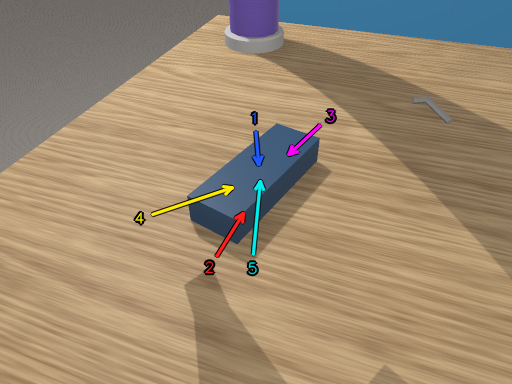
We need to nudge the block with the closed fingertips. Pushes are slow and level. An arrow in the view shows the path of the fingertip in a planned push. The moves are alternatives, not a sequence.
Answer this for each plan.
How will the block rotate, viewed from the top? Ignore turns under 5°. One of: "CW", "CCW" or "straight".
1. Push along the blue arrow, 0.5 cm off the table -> CW
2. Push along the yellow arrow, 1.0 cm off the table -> CCW
